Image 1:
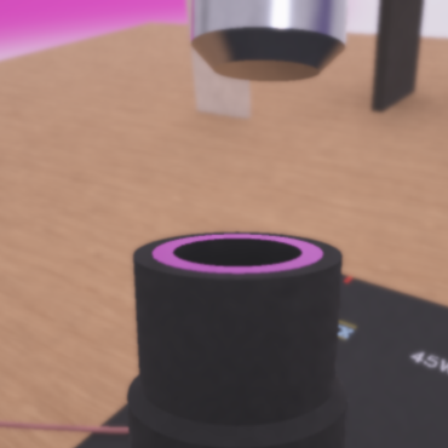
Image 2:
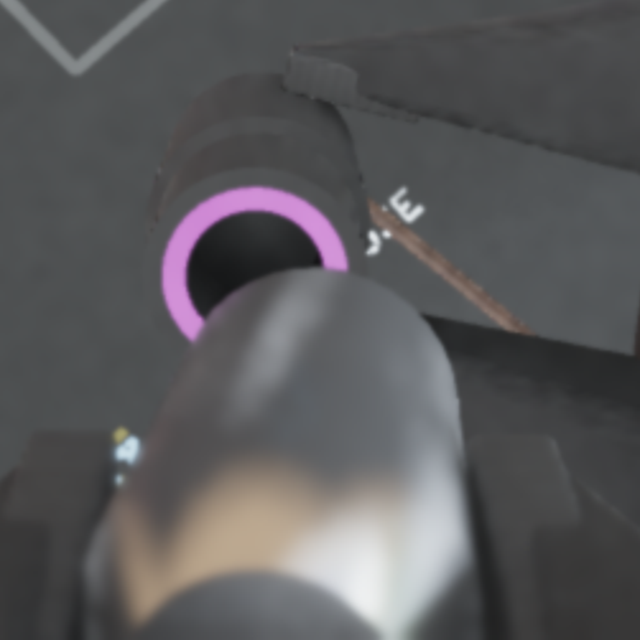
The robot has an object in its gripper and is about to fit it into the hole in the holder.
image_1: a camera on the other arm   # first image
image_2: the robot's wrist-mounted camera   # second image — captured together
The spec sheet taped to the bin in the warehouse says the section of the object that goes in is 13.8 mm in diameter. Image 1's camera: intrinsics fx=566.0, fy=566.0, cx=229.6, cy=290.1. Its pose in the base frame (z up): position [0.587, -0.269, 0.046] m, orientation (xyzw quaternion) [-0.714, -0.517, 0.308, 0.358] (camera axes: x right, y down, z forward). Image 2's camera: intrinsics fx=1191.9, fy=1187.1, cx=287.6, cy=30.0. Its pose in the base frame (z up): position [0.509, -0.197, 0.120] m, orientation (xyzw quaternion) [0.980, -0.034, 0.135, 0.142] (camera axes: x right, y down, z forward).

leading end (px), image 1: (266, 72)
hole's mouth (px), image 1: (237, 251)
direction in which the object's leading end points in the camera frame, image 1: [-0.04, 0.98, 0.18]
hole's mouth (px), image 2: (255, 277)
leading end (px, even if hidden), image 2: (327, 339)
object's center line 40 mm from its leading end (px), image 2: (281, 601)
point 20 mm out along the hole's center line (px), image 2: (250, 360)
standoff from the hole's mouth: 18 mm
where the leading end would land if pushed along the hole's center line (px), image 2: (320, 266)
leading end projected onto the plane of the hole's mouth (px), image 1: (263, 265)
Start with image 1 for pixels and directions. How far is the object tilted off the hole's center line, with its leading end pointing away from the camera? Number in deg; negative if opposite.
-6
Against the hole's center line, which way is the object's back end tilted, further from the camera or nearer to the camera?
further
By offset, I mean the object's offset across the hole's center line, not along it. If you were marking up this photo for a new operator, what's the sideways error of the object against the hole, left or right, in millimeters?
Right, 3 mm
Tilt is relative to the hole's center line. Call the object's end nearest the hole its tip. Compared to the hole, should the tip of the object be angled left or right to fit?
Right.
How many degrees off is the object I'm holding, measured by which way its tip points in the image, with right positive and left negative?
-2°
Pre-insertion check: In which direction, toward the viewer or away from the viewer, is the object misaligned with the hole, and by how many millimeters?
Toward the viewer, 6 mm
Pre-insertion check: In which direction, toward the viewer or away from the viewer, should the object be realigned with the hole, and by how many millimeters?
Away from the viewer, 6 mm
